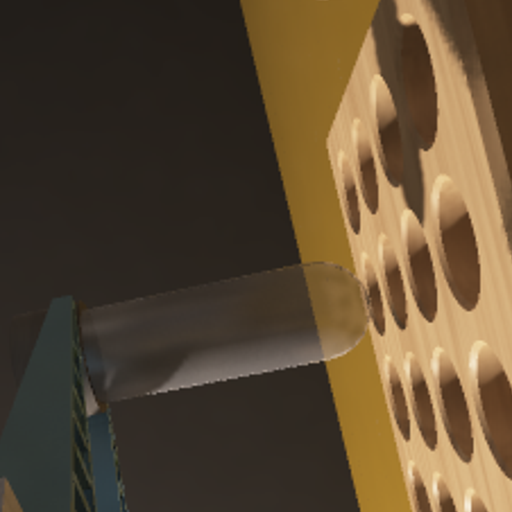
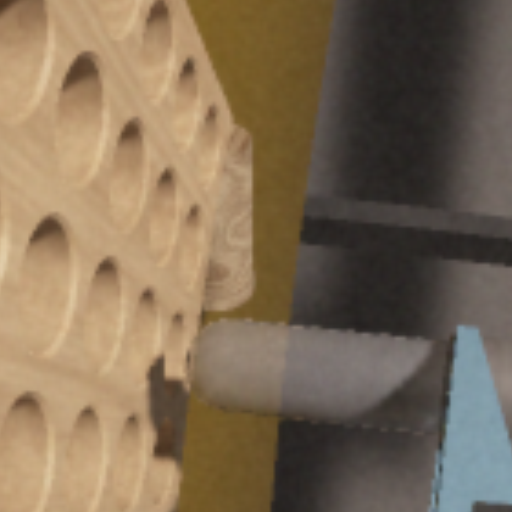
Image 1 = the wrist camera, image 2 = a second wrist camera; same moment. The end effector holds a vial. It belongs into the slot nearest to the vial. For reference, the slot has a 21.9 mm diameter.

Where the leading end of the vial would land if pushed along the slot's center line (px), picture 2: (137, 354)
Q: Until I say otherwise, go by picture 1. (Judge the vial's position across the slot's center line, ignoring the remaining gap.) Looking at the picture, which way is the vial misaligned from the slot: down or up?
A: Down
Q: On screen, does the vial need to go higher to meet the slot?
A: Yes
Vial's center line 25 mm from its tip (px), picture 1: (243, 326)
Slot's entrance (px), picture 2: (146, 338)
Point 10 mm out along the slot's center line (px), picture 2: (187, 342)
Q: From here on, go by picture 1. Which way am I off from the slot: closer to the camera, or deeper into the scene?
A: Closer to the camera.
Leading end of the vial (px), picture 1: (368, 300)
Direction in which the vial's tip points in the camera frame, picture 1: [0.96, -0.21, -0.17]
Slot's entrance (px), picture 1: (417, 265)
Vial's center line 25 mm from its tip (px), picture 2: (298, 372)
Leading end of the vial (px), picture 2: (187, 360)
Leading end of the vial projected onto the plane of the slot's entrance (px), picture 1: (429, 288)
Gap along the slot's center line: 11.7 mm
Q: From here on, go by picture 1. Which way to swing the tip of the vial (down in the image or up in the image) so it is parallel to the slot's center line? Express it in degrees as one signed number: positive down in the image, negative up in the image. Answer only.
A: 0
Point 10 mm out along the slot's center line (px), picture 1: (367, 276)
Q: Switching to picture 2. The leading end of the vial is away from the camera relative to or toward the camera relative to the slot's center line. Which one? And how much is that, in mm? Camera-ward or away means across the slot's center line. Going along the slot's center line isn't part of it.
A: 5.7 mm toward
